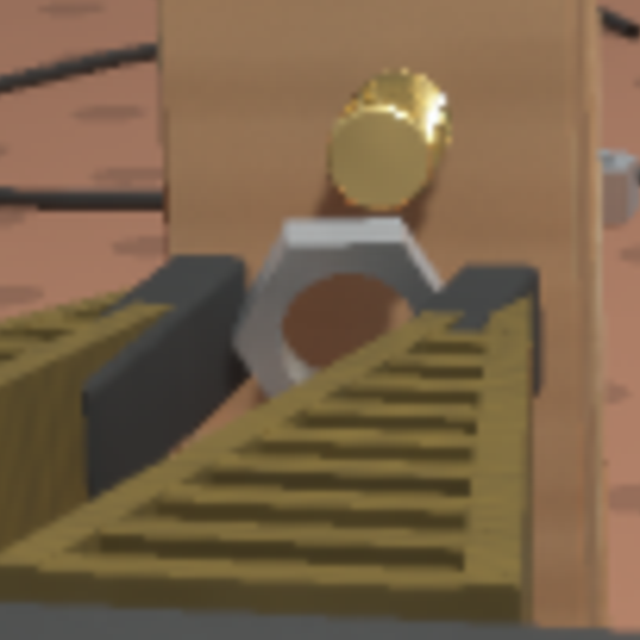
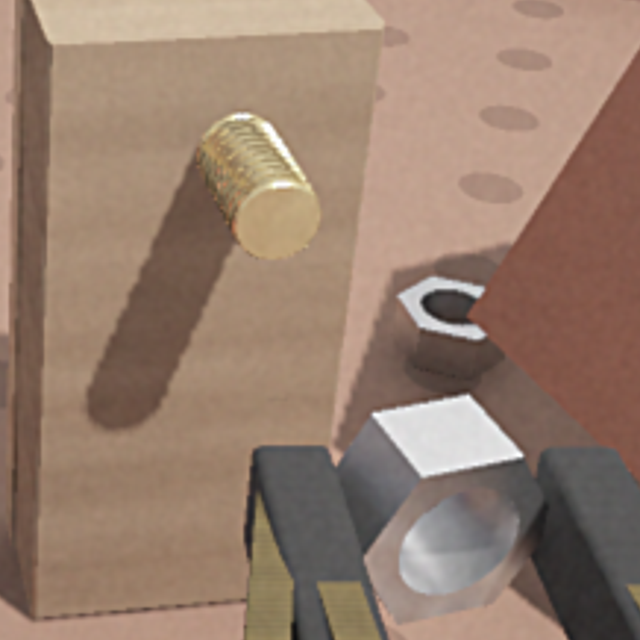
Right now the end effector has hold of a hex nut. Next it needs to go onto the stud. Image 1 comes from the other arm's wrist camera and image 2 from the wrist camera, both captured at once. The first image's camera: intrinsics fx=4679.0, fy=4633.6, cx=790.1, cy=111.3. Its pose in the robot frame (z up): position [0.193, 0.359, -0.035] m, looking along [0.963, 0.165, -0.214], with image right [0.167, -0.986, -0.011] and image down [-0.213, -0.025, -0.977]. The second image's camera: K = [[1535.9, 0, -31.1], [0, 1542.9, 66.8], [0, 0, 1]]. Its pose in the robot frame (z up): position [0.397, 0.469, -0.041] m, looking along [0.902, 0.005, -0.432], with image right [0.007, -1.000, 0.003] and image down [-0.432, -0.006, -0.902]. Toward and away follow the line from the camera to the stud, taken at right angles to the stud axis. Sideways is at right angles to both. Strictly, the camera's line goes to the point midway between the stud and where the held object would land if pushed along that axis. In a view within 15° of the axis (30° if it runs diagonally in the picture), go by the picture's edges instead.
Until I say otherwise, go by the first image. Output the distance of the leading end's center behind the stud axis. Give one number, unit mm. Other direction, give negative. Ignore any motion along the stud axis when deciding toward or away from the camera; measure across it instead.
3

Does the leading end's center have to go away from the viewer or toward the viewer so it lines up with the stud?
Toward

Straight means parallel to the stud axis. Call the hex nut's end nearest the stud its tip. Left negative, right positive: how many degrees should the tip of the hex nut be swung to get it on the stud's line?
7.8°

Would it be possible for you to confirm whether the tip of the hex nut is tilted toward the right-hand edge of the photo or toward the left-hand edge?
It is tilted toward the left-hand edge.

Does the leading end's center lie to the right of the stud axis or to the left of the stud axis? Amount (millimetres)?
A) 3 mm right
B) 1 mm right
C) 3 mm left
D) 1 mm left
A

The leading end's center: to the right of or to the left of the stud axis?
Right
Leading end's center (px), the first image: [346, 312]
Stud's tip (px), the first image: [378, 159]
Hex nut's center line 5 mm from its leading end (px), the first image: [347, 332]
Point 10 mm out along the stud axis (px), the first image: [360, 191]
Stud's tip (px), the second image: [278, 222]
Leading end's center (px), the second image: [406, 475]
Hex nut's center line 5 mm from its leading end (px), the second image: [444, 524]
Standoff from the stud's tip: 27 mm
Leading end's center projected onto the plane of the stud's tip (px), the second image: [287, 263]
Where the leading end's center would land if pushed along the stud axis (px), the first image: [396, 214]

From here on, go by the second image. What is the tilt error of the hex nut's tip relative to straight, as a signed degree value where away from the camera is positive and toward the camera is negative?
-4.7°

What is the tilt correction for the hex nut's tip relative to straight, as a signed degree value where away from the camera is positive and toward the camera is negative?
+4.7°

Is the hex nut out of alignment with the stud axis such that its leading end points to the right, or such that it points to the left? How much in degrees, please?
Left, 7.4°

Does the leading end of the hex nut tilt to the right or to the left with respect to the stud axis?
Left
